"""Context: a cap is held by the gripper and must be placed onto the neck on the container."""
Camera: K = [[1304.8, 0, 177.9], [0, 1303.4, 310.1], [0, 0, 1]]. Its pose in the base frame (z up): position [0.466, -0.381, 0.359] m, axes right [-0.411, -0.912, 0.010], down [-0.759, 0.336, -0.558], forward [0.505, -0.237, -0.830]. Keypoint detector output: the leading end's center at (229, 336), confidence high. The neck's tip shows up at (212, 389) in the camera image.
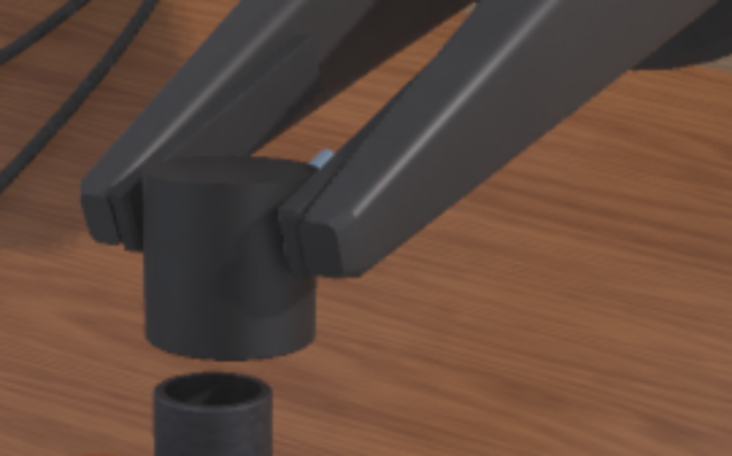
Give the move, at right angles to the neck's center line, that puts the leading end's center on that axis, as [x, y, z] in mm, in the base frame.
[-1.0, 2.5, 1.7]
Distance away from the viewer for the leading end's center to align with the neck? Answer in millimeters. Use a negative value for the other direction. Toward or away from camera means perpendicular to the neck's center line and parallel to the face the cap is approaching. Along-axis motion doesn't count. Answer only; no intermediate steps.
-2.6
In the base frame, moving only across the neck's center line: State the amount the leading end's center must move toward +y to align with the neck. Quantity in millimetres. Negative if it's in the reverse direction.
2.5
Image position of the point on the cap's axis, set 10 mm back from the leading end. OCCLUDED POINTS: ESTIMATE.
(230, 241)
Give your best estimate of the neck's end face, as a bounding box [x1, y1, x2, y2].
[152, 370, 272, 409]
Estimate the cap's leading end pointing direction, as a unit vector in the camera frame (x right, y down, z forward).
[0.01, 0.96, 0.26]
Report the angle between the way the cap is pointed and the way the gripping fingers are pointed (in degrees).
70
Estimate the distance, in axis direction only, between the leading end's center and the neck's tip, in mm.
4.8
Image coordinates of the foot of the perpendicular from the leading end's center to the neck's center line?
(212, 343)
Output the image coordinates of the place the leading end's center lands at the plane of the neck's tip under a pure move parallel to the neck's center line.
(229, 381)
